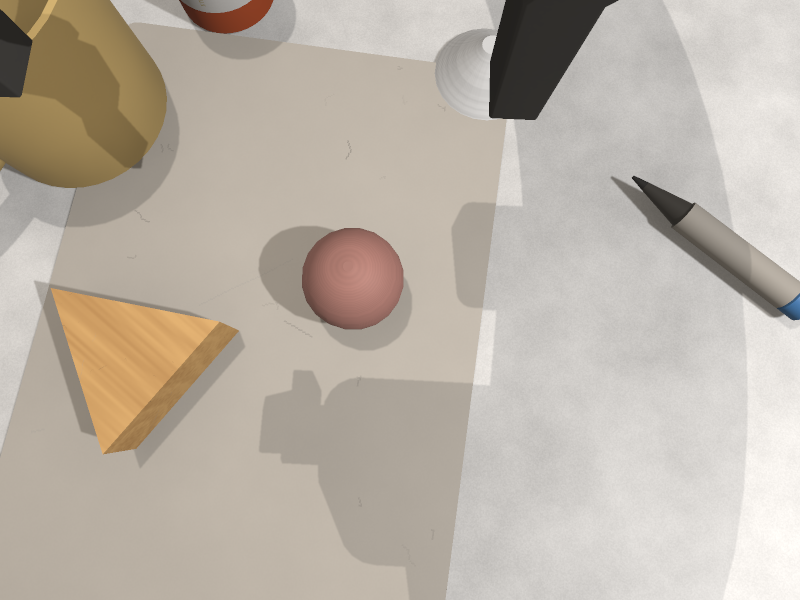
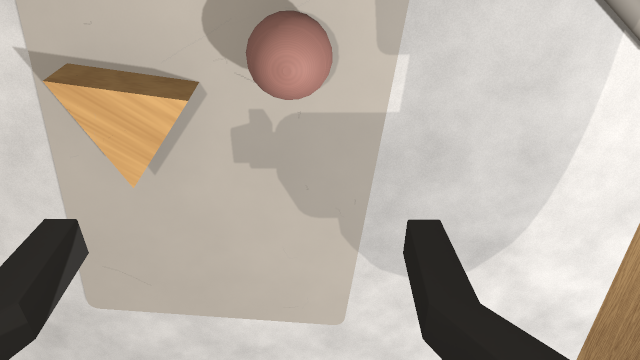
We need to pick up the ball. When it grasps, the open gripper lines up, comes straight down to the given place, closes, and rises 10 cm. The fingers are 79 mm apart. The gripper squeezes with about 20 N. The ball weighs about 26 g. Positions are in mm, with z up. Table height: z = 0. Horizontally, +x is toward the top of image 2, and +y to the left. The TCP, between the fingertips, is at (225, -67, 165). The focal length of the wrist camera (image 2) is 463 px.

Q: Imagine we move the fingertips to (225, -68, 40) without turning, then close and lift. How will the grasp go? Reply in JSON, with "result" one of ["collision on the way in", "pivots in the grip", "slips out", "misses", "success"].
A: {"result": "slips out"}

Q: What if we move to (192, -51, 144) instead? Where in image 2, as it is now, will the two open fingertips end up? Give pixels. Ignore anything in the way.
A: (92, 272) and (337, 272)

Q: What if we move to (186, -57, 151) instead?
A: (106, 301) and (355, 302)

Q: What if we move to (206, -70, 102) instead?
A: (175, 166) and (382, 167)

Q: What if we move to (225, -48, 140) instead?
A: (58, 180) and (328, 180)
